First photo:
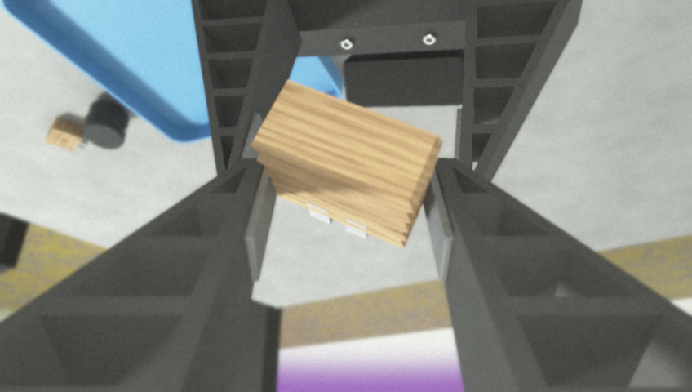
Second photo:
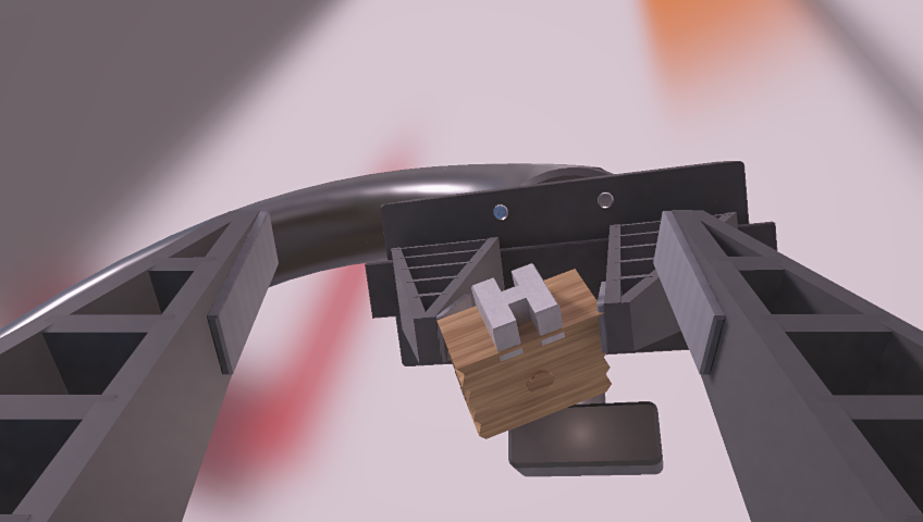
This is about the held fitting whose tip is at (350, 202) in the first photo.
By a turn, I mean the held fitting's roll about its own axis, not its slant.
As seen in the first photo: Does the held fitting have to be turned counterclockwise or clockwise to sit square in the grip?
counterclockwise
